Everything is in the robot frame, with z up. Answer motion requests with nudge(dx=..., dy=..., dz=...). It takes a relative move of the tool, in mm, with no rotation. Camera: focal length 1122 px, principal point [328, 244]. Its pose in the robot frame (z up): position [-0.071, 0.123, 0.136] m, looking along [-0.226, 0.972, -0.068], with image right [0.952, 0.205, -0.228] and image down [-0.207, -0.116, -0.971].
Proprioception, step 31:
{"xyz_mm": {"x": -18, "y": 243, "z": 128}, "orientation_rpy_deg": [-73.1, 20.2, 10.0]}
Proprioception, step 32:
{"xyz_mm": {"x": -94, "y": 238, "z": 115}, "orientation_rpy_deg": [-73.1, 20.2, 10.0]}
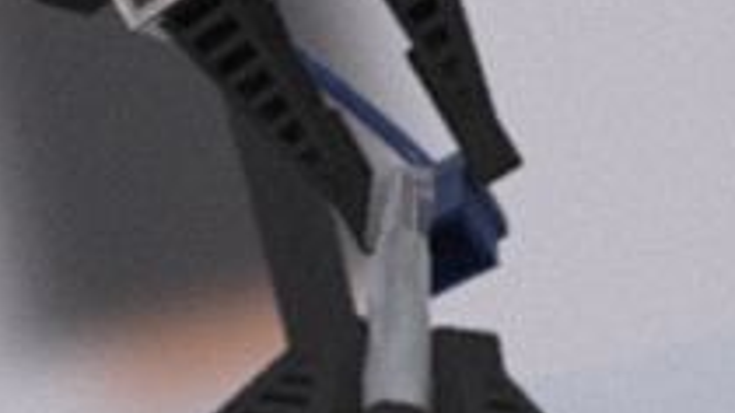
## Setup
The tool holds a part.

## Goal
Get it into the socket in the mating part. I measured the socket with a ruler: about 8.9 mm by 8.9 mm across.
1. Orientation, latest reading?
[-73.1, 20.2, 10.0]

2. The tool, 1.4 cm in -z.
nudge(dx=0, dy=0, dz=-14)

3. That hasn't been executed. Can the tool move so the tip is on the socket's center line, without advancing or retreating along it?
nudge(dx=4, dy=4, dz=-12)
